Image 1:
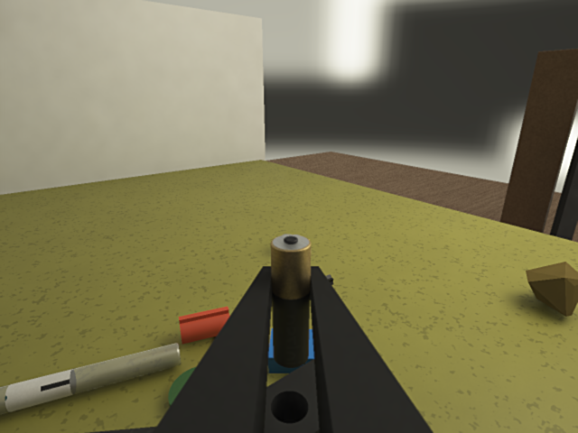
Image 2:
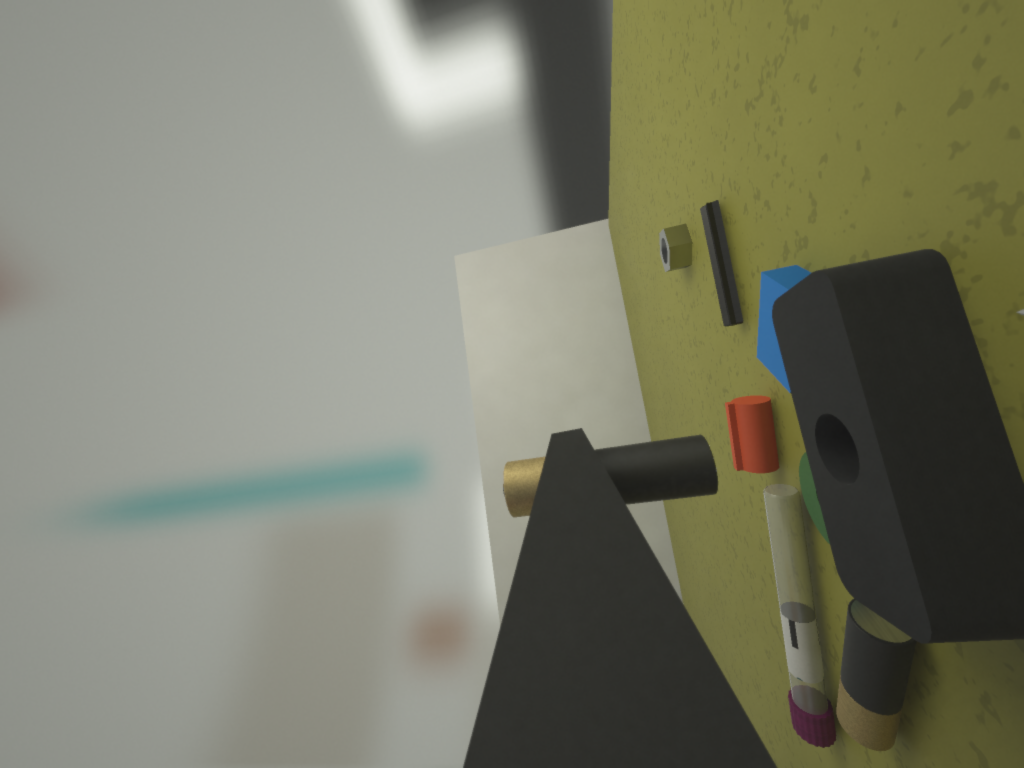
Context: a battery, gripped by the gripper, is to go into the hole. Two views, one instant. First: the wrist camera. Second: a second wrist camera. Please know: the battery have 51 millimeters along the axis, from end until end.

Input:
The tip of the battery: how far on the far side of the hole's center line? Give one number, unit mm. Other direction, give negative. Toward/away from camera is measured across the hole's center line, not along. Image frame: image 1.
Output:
-0.3
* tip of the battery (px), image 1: [290, 355]
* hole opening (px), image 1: [289, 406]
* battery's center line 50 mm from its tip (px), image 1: [290, 241]
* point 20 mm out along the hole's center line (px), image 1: [289, 369]
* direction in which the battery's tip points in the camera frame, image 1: [0.00, 0.94, 0.34]
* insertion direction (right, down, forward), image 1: [0.00, 0.94, 0.34]
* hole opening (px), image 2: [835, 448]
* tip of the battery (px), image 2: [708, 463]
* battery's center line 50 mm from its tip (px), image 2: [509, 489]
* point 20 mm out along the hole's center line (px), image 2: [742, 460]
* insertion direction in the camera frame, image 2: [0.97, -0.17, -0.18]
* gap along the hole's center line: 27.8 mm
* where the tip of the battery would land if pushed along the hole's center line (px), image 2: [836, 447]
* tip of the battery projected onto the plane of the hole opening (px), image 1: [290, 407]
